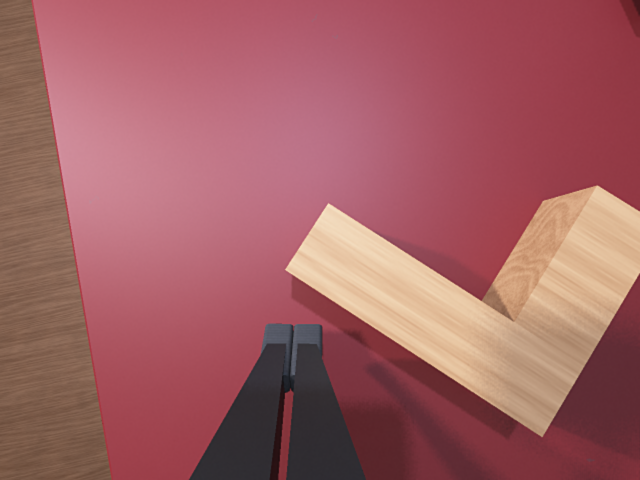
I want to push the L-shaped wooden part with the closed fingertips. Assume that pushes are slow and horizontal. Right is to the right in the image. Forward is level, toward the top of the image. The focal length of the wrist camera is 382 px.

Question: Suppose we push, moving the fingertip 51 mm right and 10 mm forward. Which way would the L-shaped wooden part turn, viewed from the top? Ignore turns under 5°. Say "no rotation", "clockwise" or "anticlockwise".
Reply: clockwise

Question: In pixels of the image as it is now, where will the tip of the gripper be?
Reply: (429, 306)

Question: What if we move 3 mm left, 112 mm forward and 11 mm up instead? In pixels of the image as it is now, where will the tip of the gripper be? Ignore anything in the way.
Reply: (283, 27)

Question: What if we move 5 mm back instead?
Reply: (294, 346)
